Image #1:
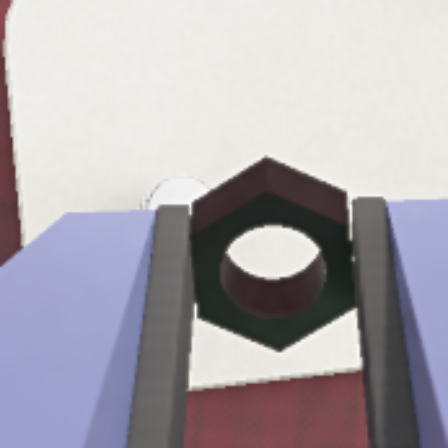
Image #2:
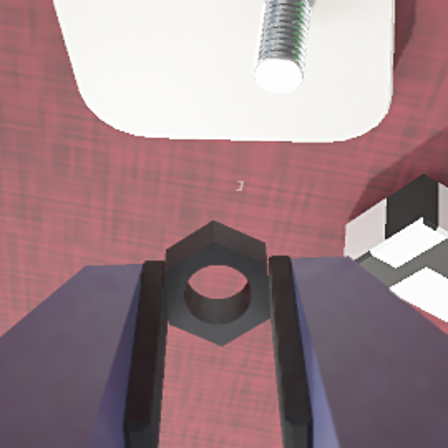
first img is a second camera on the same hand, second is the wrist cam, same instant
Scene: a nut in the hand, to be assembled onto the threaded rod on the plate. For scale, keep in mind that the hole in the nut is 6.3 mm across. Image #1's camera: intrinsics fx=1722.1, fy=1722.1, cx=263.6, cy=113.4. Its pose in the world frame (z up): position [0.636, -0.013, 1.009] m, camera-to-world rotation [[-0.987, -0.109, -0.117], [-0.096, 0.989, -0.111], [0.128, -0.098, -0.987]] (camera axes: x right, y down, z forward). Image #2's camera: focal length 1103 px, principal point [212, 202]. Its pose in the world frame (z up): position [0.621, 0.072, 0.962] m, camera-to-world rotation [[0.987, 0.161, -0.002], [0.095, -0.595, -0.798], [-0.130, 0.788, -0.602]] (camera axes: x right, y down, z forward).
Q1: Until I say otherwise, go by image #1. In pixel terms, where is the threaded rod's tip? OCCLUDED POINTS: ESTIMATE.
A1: [182, 211]
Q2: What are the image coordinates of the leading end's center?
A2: [272, 234]
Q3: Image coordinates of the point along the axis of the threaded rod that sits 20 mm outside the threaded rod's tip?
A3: [206, 199]
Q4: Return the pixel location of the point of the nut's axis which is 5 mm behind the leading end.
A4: [273, 272]
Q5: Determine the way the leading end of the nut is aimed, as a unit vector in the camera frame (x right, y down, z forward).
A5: [0.00, -0.40, 0.92]
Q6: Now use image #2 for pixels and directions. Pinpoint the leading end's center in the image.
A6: [217, 270]
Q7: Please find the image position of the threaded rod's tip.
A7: [278, 76]
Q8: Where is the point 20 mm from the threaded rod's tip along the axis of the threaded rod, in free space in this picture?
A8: [260, 215]
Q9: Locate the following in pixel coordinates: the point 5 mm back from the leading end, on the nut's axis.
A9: [217, 294]
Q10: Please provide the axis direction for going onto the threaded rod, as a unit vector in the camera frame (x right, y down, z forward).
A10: [0.13, -0.79, 0.60]
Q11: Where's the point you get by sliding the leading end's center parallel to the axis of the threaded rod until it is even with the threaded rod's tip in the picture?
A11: [250, 58]
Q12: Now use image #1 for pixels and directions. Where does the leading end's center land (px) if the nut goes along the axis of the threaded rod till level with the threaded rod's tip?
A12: [223, 244]
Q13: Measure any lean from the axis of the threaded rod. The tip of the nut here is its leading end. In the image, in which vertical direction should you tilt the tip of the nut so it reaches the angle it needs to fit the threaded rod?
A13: Down
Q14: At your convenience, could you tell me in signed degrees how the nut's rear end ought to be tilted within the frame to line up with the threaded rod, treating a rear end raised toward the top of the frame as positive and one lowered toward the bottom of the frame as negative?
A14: +29°
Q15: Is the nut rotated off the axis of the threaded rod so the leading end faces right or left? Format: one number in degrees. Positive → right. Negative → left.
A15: +6
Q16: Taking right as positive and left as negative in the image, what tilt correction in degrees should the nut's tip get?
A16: -6°
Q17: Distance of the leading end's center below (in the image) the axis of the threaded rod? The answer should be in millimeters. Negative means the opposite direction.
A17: +2.6
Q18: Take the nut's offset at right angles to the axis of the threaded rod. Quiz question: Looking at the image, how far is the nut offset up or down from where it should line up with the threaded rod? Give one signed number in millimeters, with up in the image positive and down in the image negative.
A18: -2.6 mm
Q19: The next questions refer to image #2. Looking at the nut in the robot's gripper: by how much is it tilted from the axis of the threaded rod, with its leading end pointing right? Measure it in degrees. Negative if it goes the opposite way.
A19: -5
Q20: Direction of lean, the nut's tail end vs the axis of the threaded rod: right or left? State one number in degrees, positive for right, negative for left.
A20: +5
